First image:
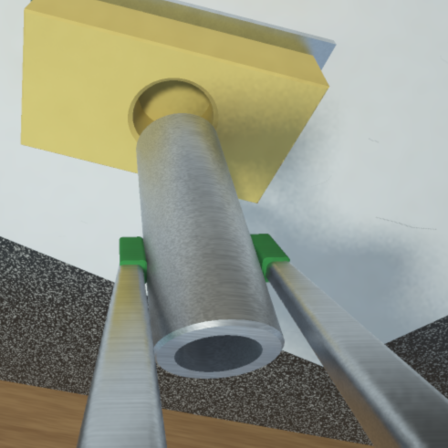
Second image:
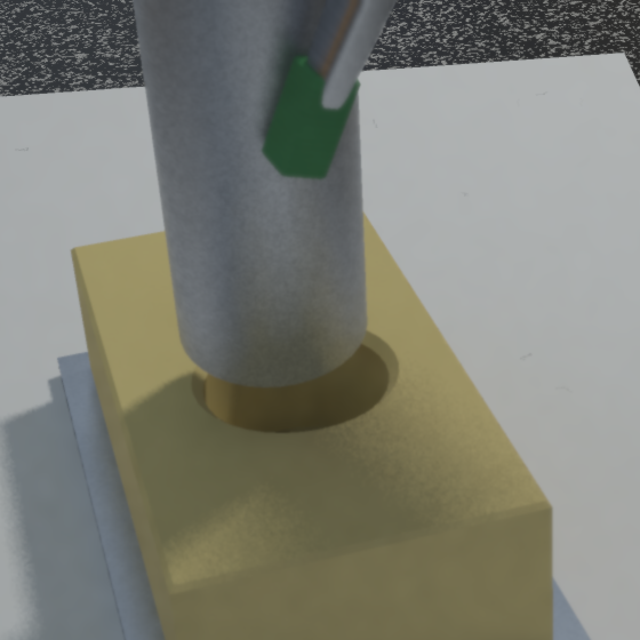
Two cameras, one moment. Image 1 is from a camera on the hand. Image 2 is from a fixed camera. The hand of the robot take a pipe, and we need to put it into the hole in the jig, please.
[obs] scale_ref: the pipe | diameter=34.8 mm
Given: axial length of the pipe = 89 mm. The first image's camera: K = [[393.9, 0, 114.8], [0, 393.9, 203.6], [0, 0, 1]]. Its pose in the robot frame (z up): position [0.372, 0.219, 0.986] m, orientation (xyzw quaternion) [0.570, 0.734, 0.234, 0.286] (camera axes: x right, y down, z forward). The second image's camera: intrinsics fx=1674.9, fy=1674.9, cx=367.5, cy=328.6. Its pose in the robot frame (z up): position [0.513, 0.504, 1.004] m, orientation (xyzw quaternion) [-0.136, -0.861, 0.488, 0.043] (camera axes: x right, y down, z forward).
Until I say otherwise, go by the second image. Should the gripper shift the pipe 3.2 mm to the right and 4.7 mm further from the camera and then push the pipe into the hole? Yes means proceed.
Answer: No. Swing the pipe's rear end 10° further from the camera, pivoting on its leading end. Then make that move, and push it straight in.
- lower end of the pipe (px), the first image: (176, 148)
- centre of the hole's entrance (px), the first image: (172, 120)
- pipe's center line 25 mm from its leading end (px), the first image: (185, 189)
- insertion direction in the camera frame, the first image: [0.15, -0.67, 0.73]
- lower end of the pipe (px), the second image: (273, 322)
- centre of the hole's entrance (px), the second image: (295, 373)
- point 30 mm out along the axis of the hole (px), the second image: (281, 235)
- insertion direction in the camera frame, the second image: [0.06, 0.85, 0.52]
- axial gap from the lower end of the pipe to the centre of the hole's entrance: 14.4 mm
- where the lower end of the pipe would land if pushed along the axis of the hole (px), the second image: (279, 388)
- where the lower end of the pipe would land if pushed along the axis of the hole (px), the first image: (178, 130)
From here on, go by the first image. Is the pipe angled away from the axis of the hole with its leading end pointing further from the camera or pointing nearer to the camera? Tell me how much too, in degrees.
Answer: 3° nearer
